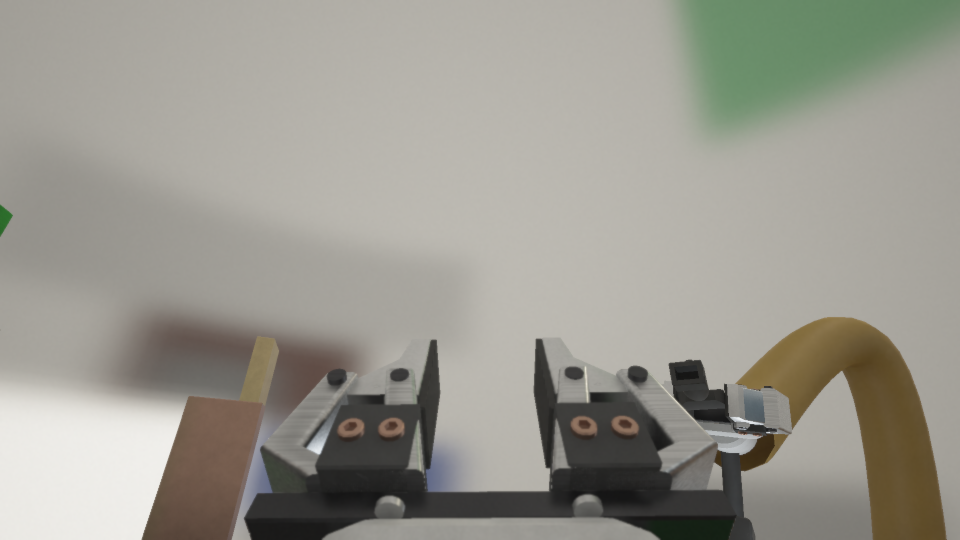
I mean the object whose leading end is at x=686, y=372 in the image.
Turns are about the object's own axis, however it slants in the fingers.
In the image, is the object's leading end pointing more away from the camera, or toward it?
Toward

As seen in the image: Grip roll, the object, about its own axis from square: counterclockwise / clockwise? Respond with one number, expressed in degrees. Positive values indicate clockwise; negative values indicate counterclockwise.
-9

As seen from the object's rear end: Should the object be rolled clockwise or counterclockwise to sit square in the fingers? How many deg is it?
9° counterclockwise

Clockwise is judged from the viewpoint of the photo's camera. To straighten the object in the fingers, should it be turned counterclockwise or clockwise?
Clockwise
